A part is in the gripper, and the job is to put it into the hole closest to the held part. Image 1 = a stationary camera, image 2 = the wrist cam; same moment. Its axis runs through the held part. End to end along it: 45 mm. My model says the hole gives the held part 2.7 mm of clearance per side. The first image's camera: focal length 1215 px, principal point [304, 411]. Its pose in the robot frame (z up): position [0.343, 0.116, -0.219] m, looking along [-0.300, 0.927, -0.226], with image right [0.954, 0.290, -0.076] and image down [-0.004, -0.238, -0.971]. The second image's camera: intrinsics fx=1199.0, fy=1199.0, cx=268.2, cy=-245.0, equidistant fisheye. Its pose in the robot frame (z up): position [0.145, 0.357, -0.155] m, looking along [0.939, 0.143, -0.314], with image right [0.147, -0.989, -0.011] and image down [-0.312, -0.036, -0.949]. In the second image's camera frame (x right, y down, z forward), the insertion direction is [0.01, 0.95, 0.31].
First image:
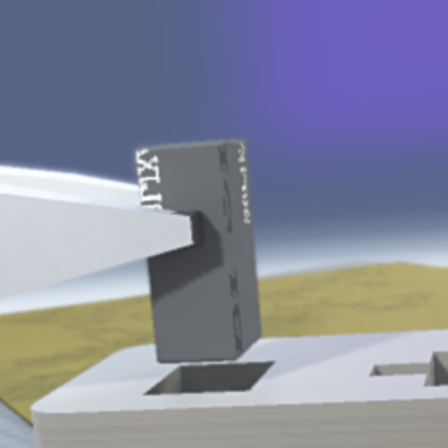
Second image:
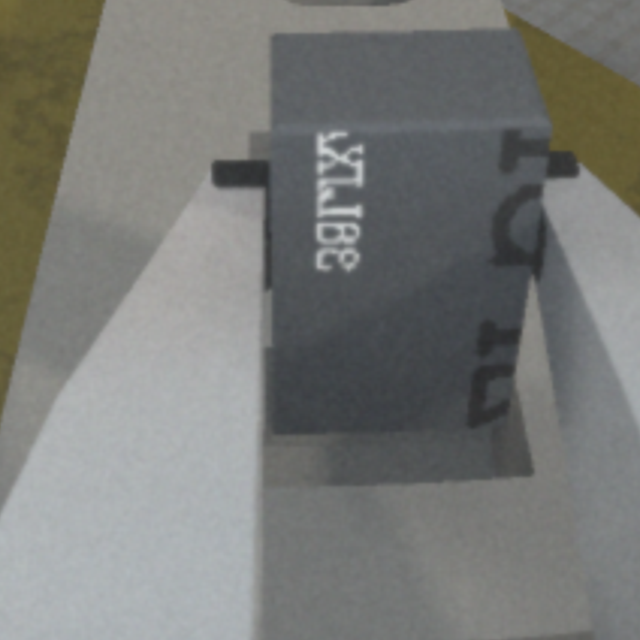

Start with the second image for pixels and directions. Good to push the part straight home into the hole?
Yes. It's lined up and straight, so guide it straight in.
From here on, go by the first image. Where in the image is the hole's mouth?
[212, 377]
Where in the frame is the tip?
[211, 351]
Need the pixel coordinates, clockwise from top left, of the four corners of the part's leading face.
[161, 364], [189, 342], [258, 339], [236, 360]
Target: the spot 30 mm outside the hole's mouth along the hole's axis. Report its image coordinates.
[199, 239]
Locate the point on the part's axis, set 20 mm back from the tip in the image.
[203, 259]
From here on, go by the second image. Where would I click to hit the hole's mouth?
[391, 411]
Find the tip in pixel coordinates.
[385, 380]
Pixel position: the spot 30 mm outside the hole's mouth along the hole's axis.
[404, 231]
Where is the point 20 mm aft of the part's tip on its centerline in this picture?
[393, 259]
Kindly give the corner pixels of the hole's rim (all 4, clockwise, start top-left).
[260, 347], [506, 339], [535, 475], [258, 487]
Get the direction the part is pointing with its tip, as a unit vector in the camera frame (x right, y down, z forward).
[0.01, 0.95, 0.31]
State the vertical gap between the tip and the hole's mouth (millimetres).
6
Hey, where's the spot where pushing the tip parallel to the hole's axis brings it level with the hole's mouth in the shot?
[383, 410]
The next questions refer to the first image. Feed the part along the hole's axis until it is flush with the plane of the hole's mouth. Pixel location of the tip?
[214, 376]
